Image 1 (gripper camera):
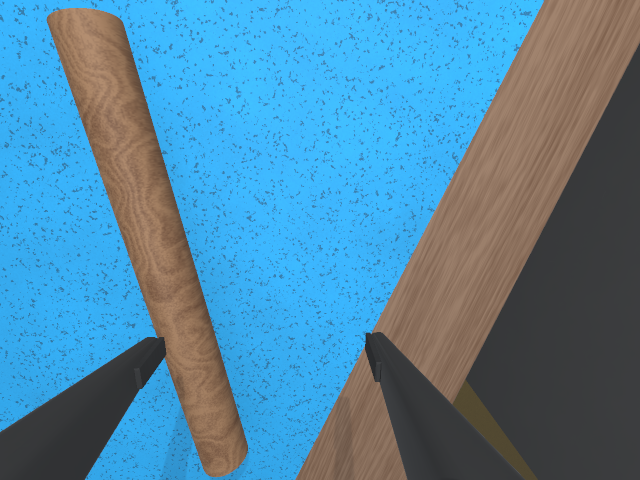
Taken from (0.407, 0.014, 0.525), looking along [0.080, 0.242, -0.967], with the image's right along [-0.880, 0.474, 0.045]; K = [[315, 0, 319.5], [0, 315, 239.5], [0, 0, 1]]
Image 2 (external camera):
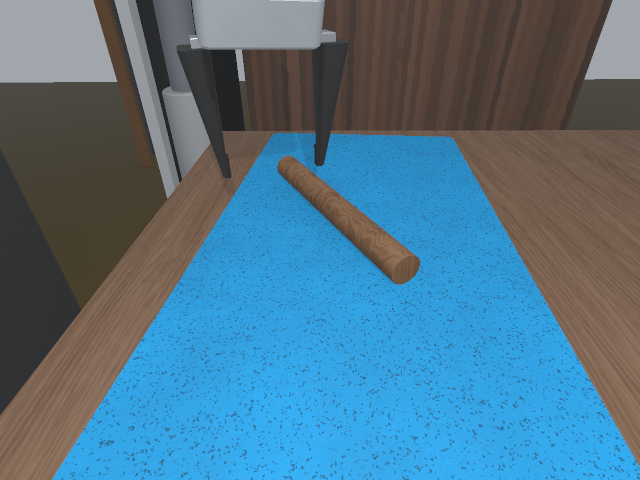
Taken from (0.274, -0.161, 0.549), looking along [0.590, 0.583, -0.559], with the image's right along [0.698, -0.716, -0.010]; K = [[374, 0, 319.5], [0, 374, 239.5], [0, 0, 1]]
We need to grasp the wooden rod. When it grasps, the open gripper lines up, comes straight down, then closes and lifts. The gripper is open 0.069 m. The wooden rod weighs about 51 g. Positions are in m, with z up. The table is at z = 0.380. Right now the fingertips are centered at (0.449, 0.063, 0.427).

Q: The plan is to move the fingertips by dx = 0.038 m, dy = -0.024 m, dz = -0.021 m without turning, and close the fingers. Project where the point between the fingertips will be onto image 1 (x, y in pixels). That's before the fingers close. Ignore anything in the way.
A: (161, 308)

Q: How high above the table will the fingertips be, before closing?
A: 0.026 m

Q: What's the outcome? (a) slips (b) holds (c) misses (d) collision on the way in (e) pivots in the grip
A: c

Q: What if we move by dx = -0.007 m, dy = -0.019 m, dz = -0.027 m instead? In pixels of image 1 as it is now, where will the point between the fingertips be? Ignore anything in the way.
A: (265, 263)
